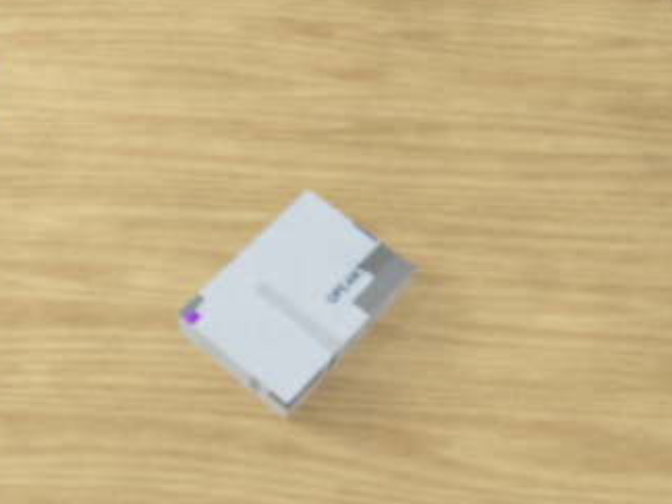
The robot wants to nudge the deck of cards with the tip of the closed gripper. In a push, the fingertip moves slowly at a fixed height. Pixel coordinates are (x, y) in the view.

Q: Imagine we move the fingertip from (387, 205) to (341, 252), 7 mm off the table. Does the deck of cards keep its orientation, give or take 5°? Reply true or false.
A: true
